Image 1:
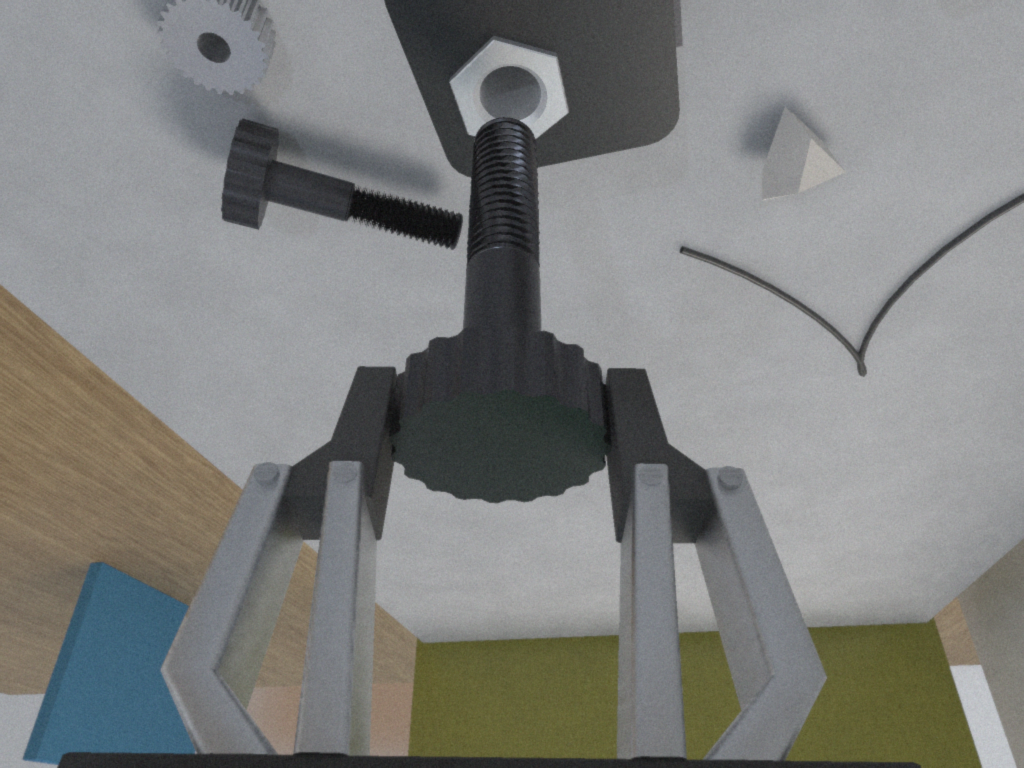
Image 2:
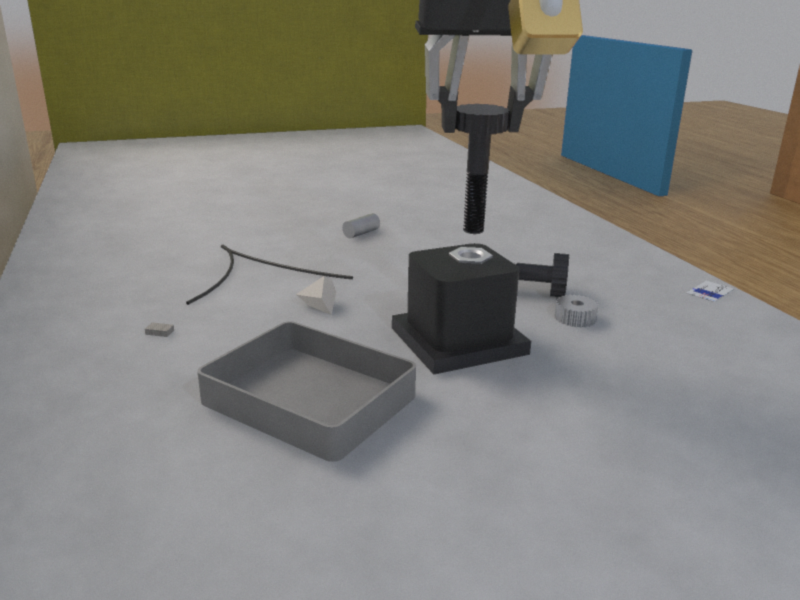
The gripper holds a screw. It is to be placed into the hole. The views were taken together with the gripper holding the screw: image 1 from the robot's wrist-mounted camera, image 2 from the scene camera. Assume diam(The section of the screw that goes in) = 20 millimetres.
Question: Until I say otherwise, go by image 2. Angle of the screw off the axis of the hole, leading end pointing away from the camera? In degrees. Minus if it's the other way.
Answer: 2
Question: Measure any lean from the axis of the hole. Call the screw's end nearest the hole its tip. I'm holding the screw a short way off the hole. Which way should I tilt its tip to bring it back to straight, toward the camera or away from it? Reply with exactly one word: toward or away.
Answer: toward
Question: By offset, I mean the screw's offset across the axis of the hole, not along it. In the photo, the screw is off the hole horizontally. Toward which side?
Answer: The right side
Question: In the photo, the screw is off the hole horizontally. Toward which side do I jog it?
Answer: The left side
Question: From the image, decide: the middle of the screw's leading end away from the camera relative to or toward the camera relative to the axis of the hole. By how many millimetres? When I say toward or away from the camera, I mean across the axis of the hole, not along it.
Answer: Away, 0.9 mm
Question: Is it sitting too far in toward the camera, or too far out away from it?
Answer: Too far out away from it
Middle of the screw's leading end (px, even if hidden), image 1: (505, 144)
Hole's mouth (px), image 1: (510, 98)
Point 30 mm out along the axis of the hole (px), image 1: (509, 158)
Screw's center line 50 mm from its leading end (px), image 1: (503, 257)
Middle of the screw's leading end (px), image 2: (473, 230)
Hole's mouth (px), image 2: (470, 253)
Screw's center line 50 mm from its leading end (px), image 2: (477, 177)
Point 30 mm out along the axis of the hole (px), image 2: (472, 223)
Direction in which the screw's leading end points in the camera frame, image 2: [-0.02, 0.90, 0.44]
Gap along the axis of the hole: 22.4 mm
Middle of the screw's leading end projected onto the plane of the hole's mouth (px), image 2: (472, 253)
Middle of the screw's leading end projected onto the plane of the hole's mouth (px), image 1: (505, 100)
